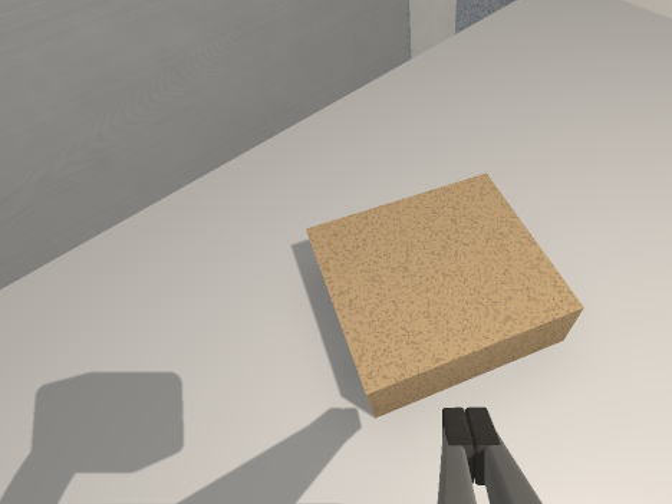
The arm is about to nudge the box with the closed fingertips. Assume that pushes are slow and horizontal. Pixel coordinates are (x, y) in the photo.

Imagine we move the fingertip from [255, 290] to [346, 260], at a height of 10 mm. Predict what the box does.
It slides, and turns clockwise by about 10° (seen from above).
